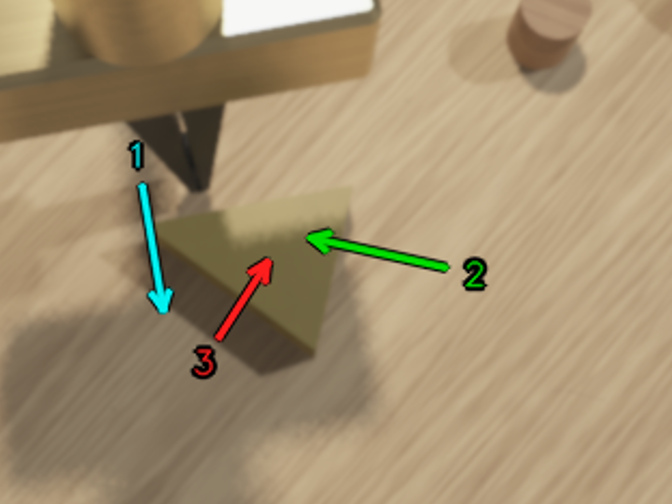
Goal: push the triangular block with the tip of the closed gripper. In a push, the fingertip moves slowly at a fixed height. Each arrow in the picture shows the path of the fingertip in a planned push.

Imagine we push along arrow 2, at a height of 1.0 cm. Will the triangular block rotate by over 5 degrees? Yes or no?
Yes

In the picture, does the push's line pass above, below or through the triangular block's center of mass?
Above it

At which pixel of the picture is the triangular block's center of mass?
(271, 259)

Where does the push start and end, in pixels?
From (445, 267) to (310, 237)
